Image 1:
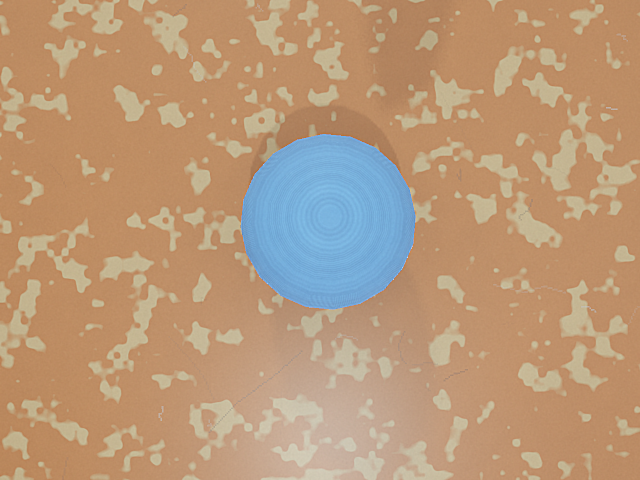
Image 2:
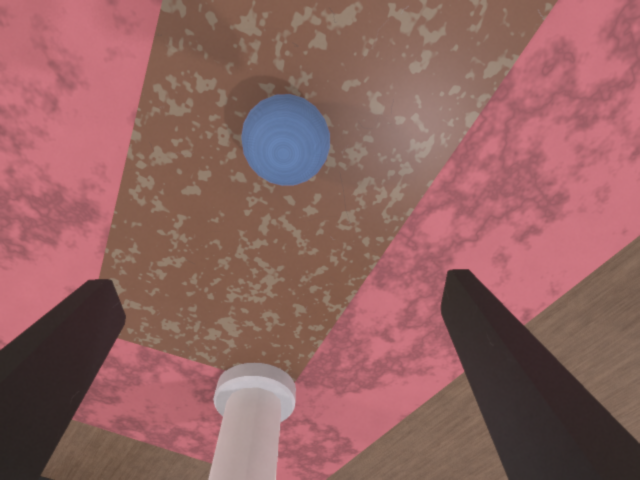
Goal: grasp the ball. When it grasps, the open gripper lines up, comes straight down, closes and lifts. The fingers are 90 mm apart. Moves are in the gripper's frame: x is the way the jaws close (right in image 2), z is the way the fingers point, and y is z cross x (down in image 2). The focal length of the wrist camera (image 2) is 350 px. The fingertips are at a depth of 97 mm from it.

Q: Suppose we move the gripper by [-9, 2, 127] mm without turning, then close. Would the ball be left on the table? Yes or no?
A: Yes

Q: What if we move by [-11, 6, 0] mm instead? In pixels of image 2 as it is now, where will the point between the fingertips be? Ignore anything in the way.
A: [246, 310]

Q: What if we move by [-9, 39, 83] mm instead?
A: [281, 253]
